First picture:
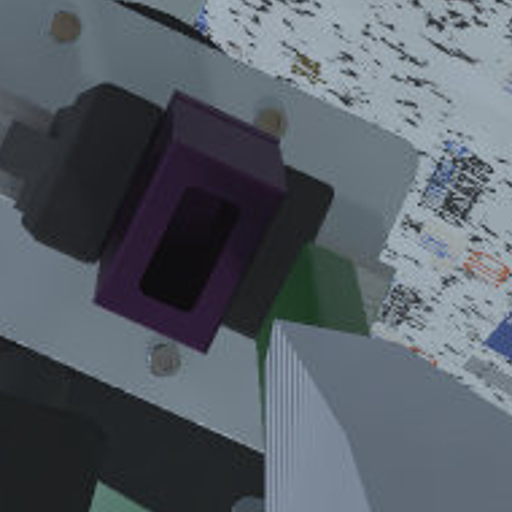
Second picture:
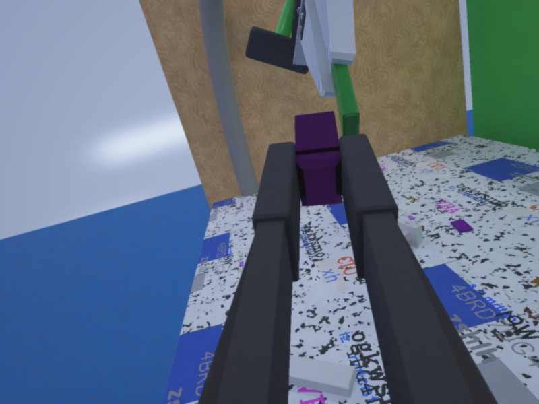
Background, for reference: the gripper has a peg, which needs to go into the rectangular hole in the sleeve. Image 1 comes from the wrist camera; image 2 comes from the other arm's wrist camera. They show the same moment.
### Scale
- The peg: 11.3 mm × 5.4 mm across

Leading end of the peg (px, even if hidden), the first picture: (304, 301)
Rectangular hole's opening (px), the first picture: (189, 249)
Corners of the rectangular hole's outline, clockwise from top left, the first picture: (188, 182), (243, 208), (190, 315), (135, 290)
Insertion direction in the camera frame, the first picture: [0.01, -0.26, 0.97]
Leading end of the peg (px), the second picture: (351, 129)
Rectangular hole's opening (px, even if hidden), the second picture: (316, 136)
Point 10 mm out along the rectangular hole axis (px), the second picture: (314, 119)
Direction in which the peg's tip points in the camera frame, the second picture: [-0.04, 0.73, -0.68]
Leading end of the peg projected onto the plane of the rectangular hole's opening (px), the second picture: (352, 134)
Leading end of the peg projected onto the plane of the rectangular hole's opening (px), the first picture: (303, 291)
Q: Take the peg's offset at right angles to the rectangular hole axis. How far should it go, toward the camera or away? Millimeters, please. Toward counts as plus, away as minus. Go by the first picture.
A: +5 mm
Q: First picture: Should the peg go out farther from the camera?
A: No
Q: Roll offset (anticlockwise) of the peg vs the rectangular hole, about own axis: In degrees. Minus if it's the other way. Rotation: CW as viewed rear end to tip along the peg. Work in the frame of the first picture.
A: 0
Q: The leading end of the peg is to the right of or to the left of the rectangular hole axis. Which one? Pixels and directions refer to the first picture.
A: Right
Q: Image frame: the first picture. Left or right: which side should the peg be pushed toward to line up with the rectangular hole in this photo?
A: left
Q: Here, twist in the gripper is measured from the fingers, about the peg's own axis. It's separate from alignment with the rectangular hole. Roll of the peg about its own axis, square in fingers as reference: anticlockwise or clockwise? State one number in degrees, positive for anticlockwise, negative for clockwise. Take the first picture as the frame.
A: -14
